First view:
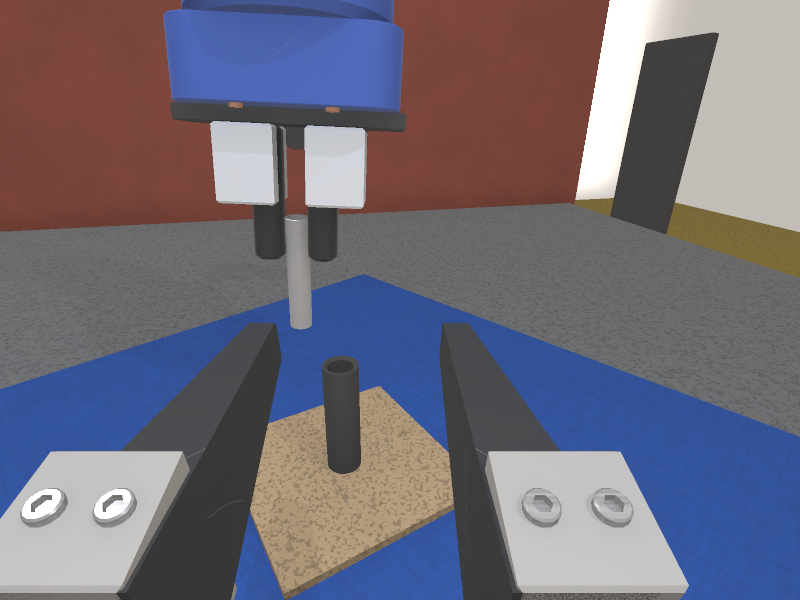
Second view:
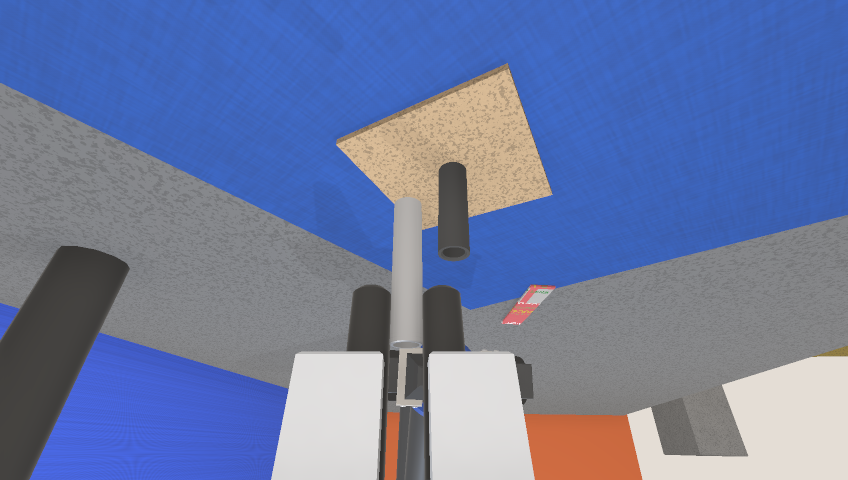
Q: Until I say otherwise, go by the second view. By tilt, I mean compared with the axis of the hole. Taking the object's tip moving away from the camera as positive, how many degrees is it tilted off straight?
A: -1.8°
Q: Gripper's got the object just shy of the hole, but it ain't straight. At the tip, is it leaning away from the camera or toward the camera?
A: Toward
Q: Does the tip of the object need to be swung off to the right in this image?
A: Yes.
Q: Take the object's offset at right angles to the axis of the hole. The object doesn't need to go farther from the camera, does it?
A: Yes, it does.
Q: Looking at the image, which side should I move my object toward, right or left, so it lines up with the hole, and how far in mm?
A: Right, 19.2 mm
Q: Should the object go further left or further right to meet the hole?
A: right
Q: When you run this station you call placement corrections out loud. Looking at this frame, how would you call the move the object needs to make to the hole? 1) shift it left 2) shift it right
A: 2
